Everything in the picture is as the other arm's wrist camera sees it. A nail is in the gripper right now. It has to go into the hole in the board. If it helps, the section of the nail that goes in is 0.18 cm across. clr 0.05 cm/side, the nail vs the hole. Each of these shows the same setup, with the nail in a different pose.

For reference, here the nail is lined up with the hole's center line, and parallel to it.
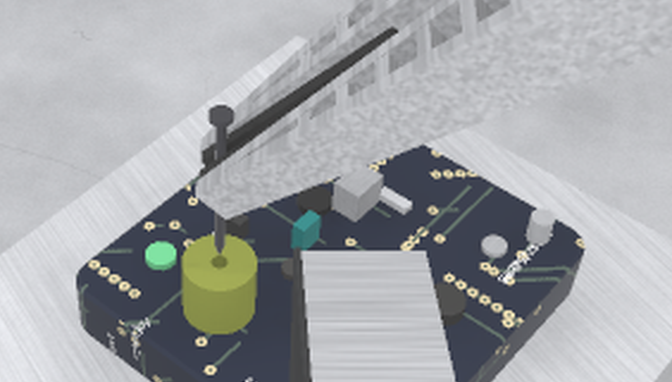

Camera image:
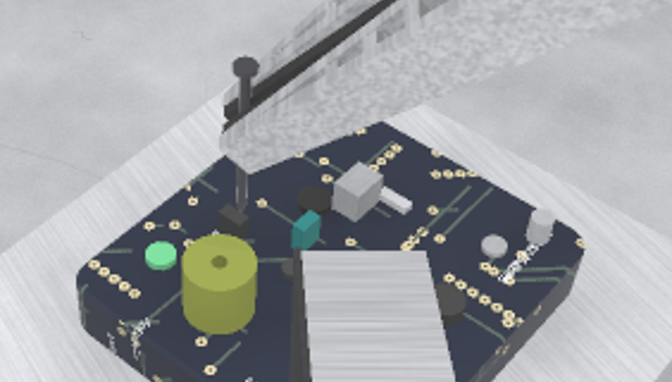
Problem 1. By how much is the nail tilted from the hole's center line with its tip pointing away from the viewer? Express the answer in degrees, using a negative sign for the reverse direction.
0
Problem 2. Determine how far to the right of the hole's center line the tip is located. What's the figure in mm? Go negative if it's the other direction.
3.5
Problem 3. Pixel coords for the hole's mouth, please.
(219, 262)
